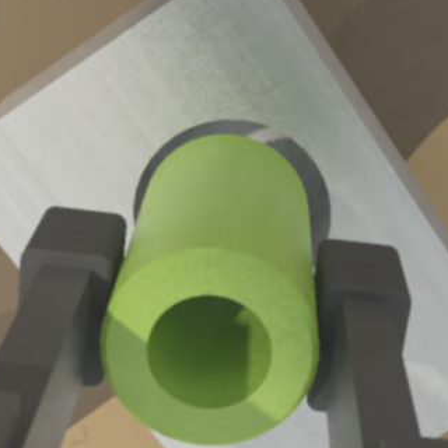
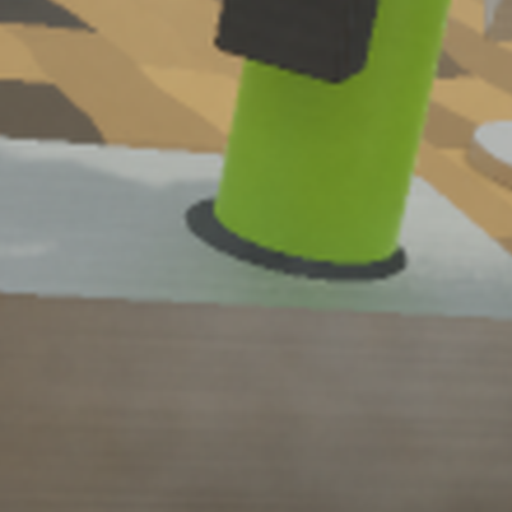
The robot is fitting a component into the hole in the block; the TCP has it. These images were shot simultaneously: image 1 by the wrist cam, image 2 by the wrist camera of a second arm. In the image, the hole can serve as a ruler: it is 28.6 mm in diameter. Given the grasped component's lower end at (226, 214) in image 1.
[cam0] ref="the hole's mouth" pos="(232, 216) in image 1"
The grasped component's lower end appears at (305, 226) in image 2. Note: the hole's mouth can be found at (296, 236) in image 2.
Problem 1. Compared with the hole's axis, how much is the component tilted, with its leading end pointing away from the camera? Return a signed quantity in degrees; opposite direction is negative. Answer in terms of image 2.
0

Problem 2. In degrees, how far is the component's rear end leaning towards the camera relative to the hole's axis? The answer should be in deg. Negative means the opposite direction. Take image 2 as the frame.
0

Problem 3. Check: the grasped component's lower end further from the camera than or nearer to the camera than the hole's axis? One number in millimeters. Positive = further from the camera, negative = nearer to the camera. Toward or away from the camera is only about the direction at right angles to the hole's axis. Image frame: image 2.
1

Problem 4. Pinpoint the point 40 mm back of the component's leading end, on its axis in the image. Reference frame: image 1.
(212, 326)

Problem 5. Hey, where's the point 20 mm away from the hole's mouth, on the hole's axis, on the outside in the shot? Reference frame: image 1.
(227, 265)

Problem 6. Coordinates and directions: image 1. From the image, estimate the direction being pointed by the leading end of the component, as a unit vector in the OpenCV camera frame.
[-0.02, -0.39, 0.92]

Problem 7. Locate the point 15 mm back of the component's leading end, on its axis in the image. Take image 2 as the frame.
(329, 113)

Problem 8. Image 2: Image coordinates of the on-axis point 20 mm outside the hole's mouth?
(327, 85)

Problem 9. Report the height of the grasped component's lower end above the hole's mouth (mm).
1 mm

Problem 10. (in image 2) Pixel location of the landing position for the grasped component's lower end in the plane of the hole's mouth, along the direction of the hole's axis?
(303, 236)

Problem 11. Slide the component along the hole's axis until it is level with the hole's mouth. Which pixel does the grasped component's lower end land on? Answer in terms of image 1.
(226, 211)
